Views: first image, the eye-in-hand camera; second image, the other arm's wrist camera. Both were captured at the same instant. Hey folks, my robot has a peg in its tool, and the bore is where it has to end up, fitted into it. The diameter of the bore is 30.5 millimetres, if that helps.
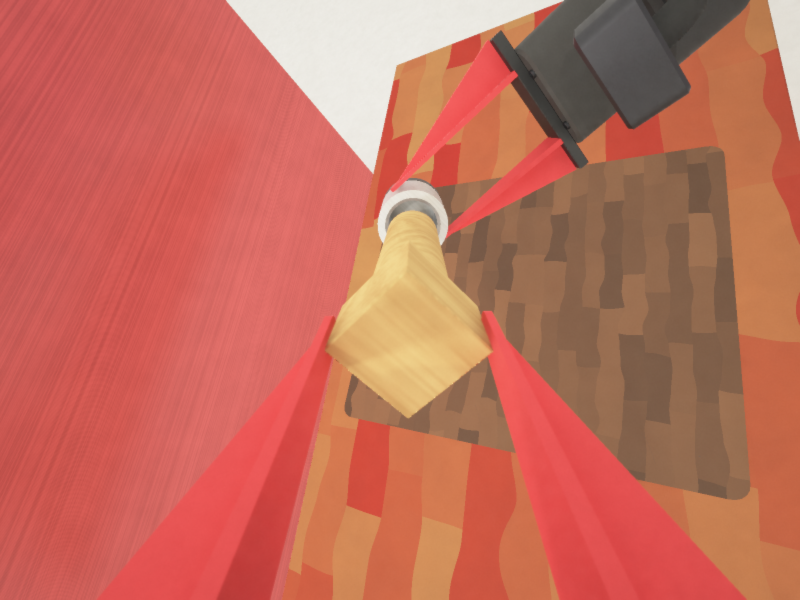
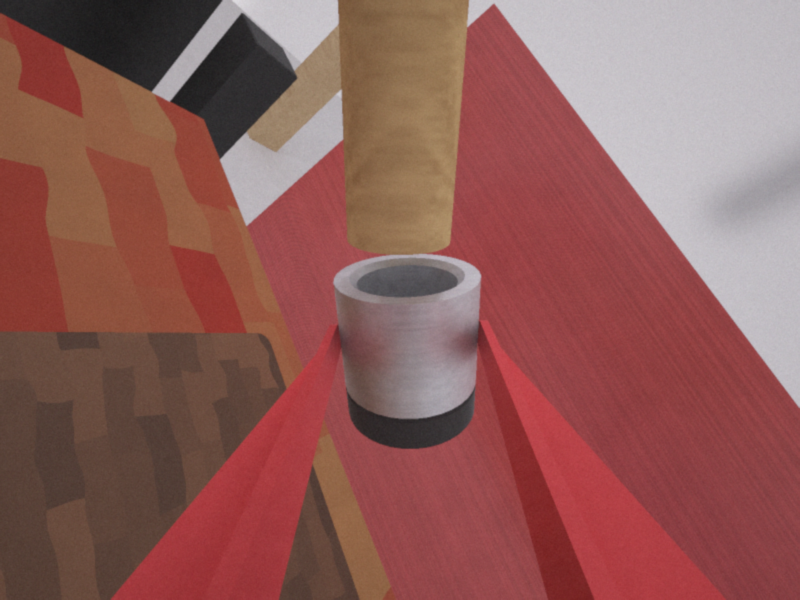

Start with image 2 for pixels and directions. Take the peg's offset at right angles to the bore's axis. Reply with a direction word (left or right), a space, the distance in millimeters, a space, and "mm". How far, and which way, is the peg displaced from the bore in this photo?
left 2 mm

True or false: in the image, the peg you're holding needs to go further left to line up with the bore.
False

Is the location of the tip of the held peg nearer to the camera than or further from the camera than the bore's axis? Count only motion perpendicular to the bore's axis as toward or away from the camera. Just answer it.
further

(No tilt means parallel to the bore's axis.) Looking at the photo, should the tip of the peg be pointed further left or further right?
It should be pointed further right.

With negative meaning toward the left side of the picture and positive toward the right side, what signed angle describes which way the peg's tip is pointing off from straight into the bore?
-3.4°

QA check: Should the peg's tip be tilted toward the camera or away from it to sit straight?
The tip should be tilted 1.6° toward the camera.

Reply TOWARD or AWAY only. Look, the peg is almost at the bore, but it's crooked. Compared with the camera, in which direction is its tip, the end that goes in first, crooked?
AWAY
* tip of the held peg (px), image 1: (412, 236)
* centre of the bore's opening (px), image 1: (412, 226)
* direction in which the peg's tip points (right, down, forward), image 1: [0.04, -0.39, 0.92]
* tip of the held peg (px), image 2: (398, 238)
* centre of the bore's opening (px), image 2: (406, 274)
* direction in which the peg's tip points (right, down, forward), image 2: [-0.02, 0.91, 0.42]
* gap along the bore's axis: 10 mm
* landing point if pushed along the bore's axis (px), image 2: (400, 272)
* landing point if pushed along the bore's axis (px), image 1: (412, 231)
